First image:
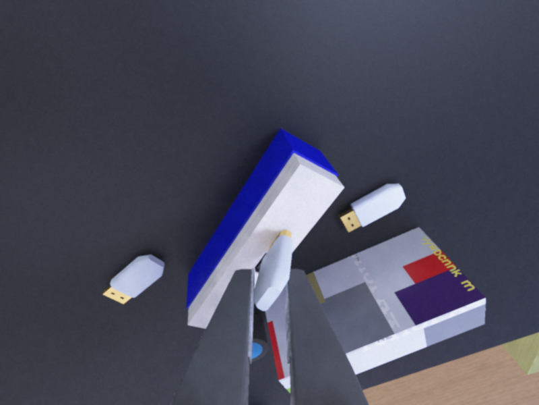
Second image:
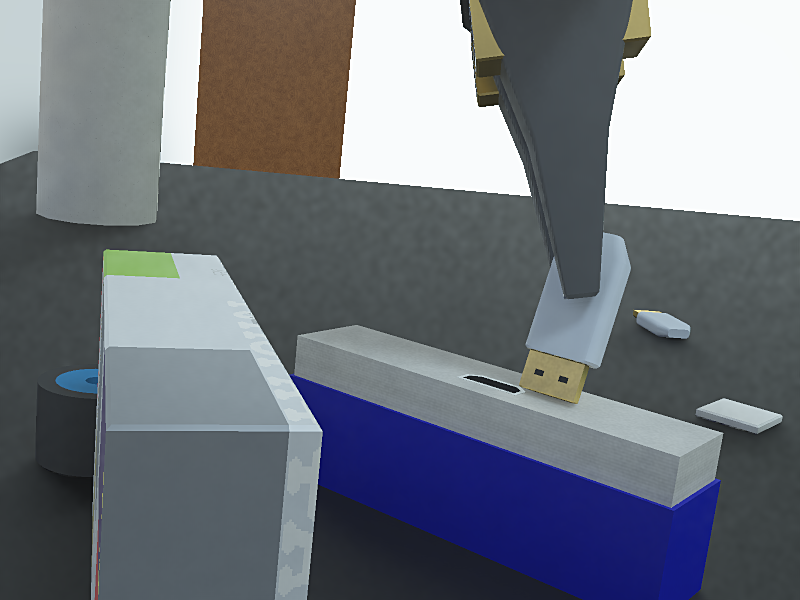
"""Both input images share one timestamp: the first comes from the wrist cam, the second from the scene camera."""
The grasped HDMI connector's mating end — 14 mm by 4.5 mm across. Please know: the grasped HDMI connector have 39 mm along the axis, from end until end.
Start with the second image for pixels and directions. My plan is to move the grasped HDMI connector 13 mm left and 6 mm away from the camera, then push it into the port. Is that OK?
Not yet. Swing the grasped HDMI connector's rear end 10° left and 18° towards the camera, pivoting on its tip. Then make that move, and push it straight in.
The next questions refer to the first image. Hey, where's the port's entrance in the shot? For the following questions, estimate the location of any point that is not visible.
(264, 261)
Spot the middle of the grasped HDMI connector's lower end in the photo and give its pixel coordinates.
(279, 241)
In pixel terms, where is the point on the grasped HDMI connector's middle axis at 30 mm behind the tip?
(271, 282)
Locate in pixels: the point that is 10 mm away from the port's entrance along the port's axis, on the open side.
(267, 277)
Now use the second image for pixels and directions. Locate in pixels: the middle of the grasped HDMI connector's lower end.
(549, 395)
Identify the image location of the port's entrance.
(493, 383)
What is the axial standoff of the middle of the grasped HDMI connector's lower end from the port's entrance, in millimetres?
1 mm
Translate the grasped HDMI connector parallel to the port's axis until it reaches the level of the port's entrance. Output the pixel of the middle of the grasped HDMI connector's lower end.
(548, 399)
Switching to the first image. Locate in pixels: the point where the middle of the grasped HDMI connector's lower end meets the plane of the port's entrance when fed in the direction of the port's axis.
(279, 239)
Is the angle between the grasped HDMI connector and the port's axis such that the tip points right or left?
right
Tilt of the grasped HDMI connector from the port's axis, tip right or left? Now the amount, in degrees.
right, 15°
